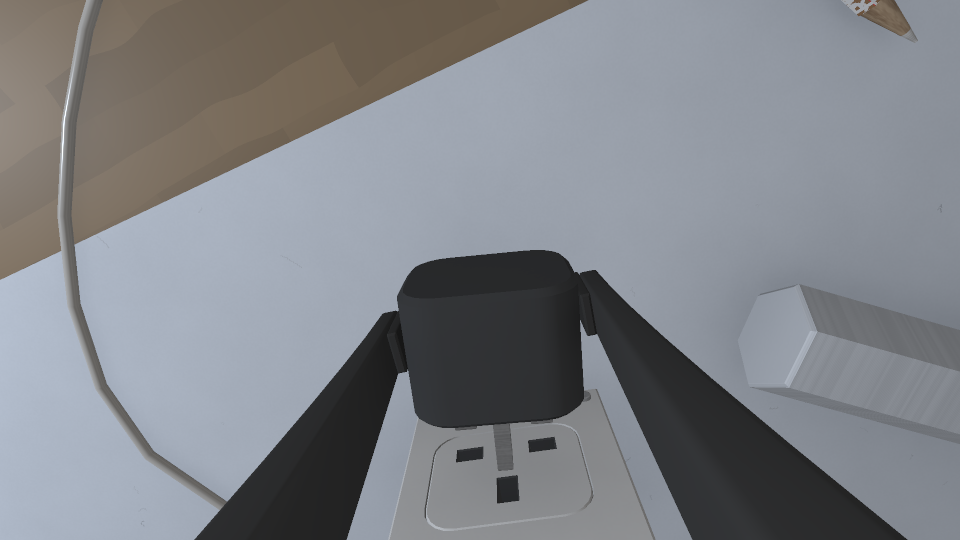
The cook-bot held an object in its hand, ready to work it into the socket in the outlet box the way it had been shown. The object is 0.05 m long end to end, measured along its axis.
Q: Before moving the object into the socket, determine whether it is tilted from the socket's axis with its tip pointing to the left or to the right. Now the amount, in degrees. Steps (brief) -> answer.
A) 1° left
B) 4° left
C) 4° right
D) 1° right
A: Tip at [504, 443]
30 mm back along its center line: [494, 344]
If it were straight, that would be at [486, 344]
The difference has a component of 7.3 px to the right
At about 3.86 px/mm, that's 7.3 / 3.86 = 1.9 mm
Its tail end leans asin(1.9 / 30) = 4° that way, so its tip points to the left
So: B

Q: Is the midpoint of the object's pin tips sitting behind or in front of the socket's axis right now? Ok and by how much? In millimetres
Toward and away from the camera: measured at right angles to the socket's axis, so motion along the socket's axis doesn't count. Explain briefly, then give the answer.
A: Tip at [504, 443], socket at [506, 470]
Gap along the axis ≈ 10.0 mm
Pushed straight in, it lands at [510, 474]
Its miss has a component of 4.4 px toward the viewer
Scale that way ≈ 2.36 px/mm
Offset = 4.4 / 2.36 = 1.9 mm
So: in front, 1.9 mm

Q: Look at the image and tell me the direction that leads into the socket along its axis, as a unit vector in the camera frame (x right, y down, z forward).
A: [0.16, 0.95, 0.27]

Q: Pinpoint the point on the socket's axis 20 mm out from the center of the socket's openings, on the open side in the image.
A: [495, 408]

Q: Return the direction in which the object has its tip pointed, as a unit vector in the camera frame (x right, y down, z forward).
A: [0.10, 0.96, 0.27]

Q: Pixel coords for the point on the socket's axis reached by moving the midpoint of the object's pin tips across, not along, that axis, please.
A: [501, 440]
